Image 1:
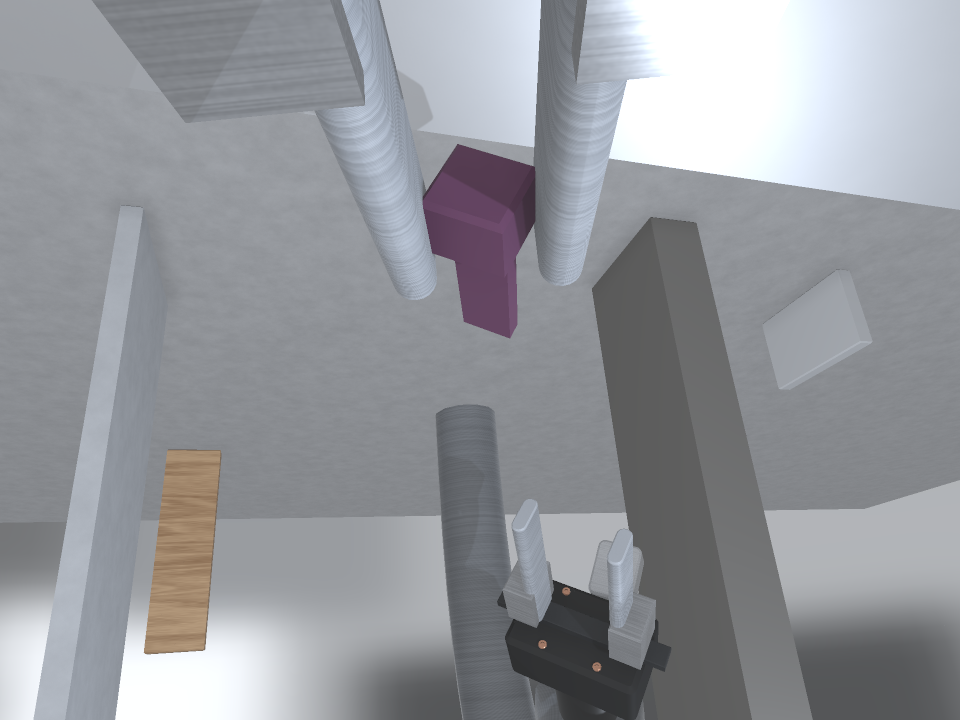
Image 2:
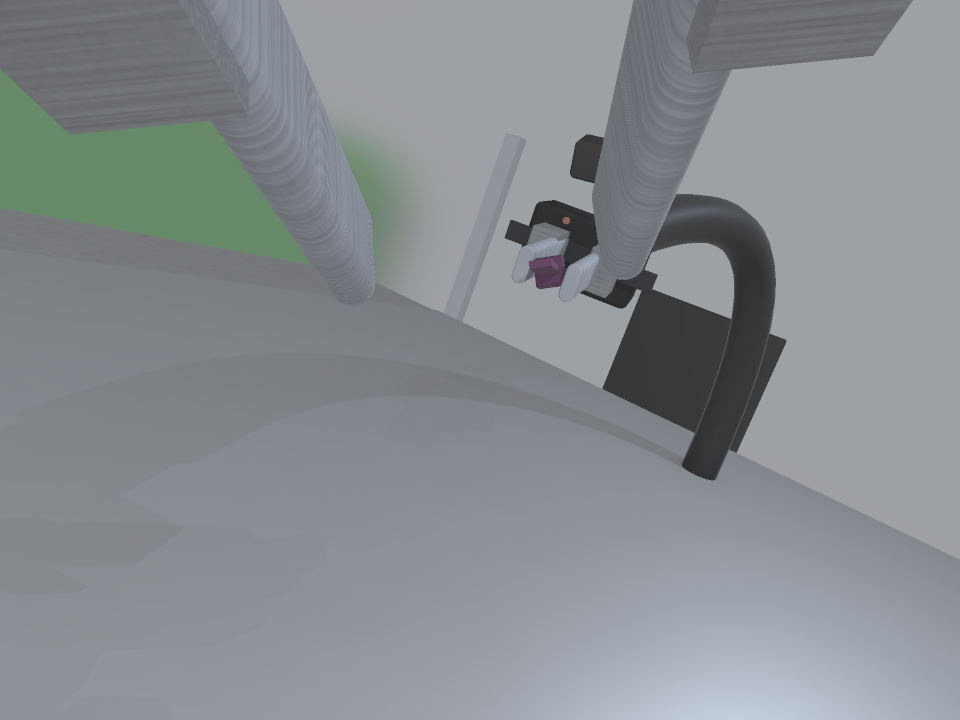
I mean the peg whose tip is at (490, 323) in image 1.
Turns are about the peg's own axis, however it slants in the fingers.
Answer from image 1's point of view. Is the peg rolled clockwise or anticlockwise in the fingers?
Clockwise
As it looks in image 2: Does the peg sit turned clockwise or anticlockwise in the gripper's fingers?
Anticlockwise
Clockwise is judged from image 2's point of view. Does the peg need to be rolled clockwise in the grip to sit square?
Yes
